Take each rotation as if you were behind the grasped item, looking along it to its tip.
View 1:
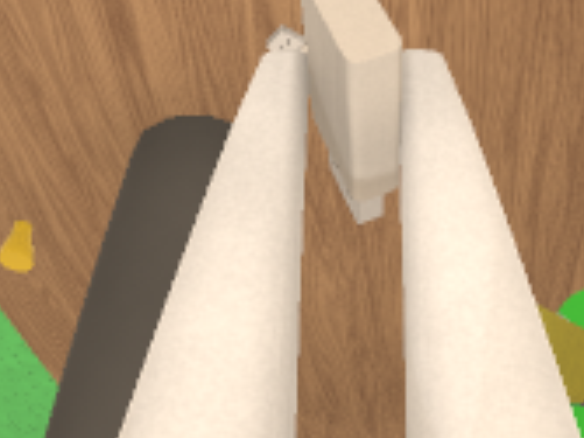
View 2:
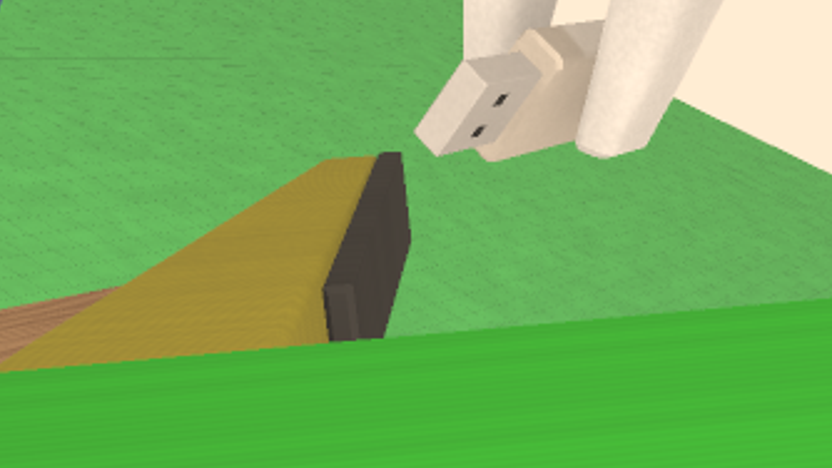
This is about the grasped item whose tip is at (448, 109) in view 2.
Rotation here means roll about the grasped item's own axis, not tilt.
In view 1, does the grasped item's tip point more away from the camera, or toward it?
Away
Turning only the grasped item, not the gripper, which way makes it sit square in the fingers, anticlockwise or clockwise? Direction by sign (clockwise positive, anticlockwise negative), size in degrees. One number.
22.8
